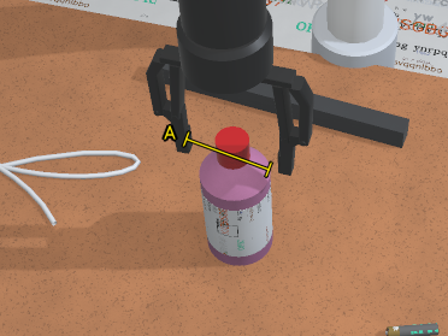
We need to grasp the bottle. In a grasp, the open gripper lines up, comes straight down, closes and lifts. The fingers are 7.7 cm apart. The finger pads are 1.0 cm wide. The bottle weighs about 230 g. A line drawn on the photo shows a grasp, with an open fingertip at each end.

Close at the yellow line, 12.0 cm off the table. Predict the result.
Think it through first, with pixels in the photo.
Open fingertips: (186, 139) and (268, 169)
Way in: clear.
The fingers overlap it by 2.2 cm from their tips.
Width at the pads: 2.8 cm
Once gripped, the pads press on it head-on.
Weight: about 230 g
Center of mass: (237, 200), 0.0 cm horizontally from the middle of where it's gripped
The pads can hold that.
Answer: It's held firmly, and lifts cleanly.
